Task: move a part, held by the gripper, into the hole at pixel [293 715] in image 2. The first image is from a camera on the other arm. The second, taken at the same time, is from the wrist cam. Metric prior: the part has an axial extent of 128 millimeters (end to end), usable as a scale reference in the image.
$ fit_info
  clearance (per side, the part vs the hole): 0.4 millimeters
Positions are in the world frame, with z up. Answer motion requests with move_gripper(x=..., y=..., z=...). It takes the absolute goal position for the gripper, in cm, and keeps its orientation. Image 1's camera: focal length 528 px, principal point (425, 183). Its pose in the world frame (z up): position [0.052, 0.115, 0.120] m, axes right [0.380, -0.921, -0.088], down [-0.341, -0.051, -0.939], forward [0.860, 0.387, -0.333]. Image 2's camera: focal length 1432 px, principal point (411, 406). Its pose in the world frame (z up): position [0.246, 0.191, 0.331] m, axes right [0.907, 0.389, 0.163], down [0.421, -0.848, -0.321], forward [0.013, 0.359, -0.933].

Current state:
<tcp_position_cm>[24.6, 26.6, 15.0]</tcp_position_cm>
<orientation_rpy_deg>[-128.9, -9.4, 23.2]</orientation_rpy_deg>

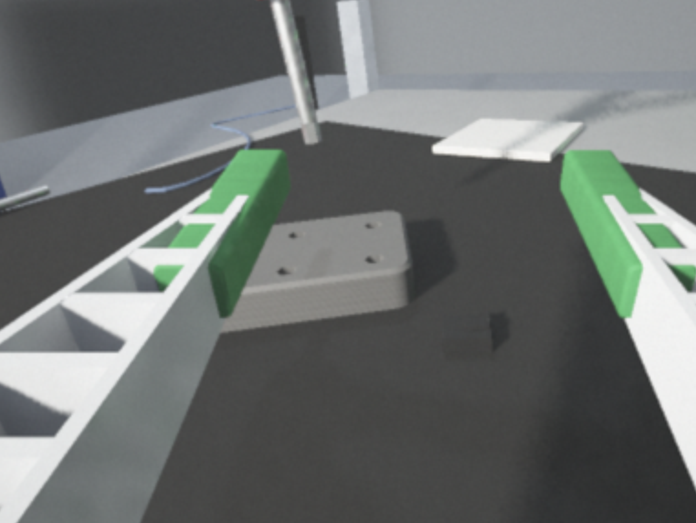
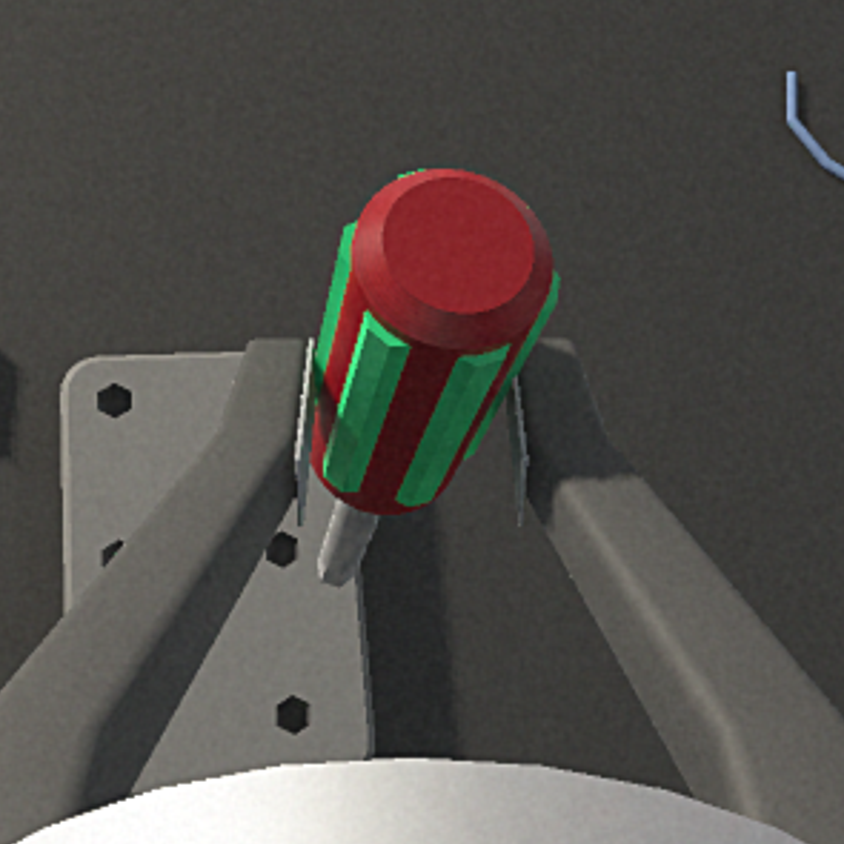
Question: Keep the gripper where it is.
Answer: move_gripper(x=24.6, y=26.6, z=15.0)
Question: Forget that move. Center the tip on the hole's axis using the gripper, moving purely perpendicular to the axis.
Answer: move_gripper(x=25.1, y=24.3, z=15.0)
